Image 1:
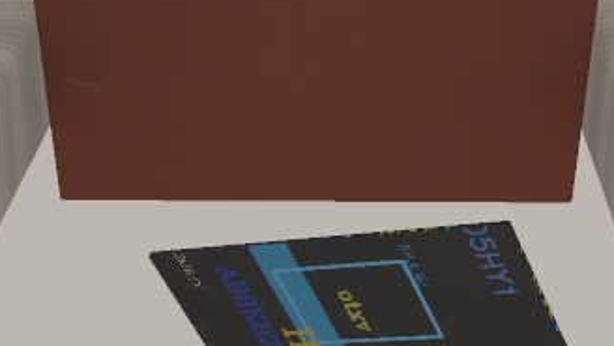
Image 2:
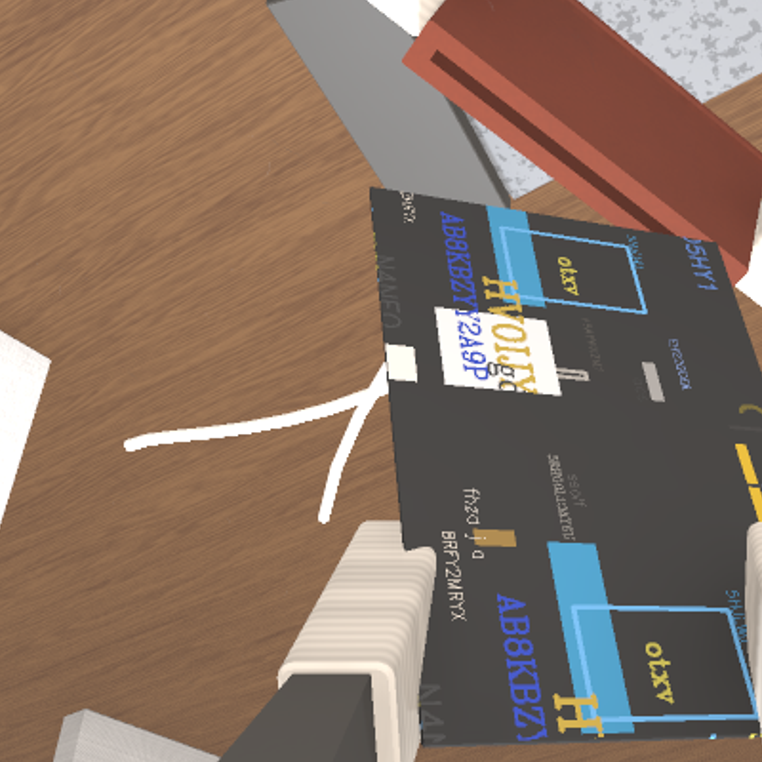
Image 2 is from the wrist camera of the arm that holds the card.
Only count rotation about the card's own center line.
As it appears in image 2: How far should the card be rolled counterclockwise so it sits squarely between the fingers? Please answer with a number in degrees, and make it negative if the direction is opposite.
20

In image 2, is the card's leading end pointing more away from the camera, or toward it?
Away

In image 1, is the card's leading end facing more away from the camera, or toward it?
Toward
